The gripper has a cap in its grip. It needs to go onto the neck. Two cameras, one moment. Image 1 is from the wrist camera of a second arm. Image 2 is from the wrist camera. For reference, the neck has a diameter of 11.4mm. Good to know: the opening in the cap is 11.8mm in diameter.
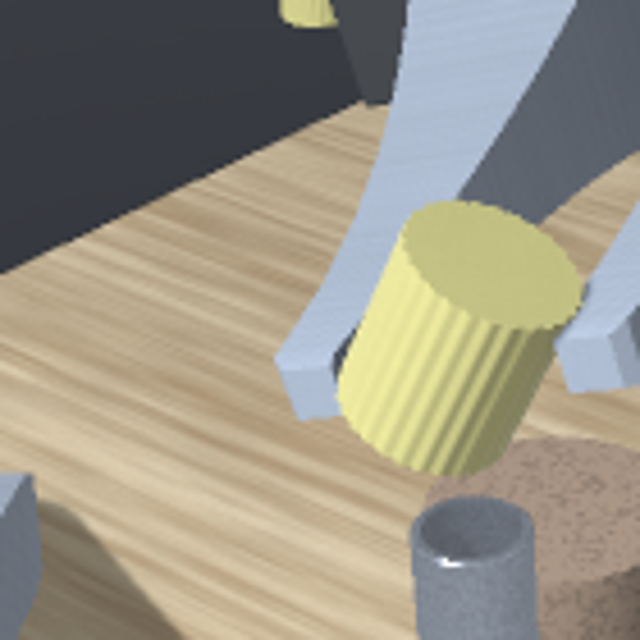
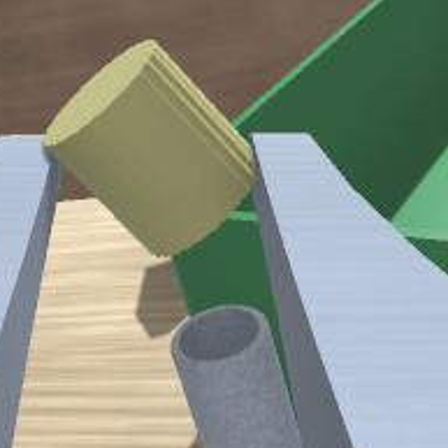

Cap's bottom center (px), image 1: (423, 410)
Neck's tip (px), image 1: (471, 528)
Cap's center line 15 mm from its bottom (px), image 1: (485, 281)
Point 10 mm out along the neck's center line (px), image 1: (465, 435)
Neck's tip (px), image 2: (218, 334)
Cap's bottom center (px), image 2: (203, 202)
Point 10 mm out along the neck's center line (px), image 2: (195, 258)
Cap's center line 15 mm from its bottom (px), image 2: (111, 105)
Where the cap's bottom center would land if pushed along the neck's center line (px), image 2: (235, 310)
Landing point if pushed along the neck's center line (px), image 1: (433, 547)

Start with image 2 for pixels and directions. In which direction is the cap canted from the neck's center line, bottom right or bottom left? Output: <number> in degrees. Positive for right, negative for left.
25

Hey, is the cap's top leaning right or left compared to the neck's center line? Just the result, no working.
Left

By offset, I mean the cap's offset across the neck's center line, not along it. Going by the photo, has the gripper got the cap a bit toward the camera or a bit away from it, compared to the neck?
A bit away from the camera, 3.6 mm.

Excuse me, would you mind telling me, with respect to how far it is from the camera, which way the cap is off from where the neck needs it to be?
Too far from the camera

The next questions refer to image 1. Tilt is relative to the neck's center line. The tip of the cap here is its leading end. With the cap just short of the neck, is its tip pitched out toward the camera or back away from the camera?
Back away from the camera

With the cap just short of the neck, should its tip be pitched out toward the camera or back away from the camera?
Out toward the camera
